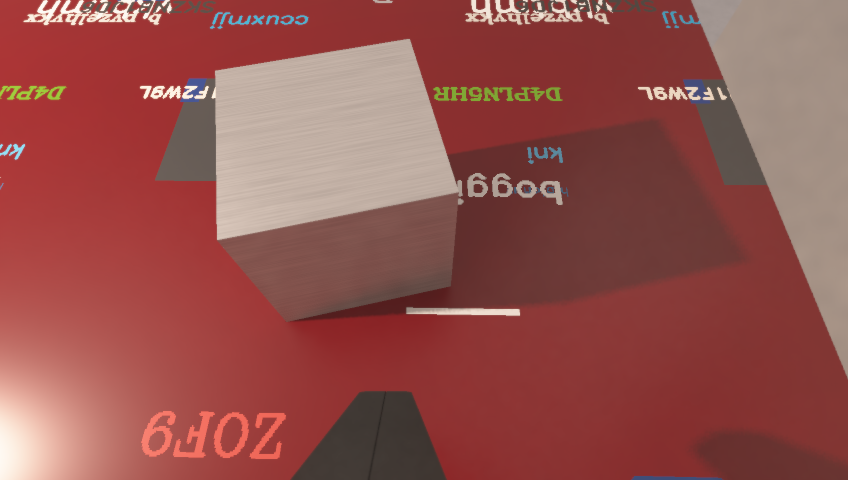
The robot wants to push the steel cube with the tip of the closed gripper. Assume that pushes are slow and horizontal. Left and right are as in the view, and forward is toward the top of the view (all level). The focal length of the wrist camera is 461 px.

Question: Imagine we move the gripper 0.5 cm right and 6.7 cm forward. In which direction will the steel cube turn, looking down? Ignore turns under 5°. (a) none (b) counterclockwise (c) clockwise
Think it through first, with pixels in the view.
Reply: The push goes from (386, 402) to (411, 158).
In the view, it goes mostly up.
The center of mass is at (344, 188). Projected to the push's height, it's at (329, 136).
The push's line passes right of the center of mass.
Pushing up, right of the center of mass, turns it counterclockwise.
Answer: b
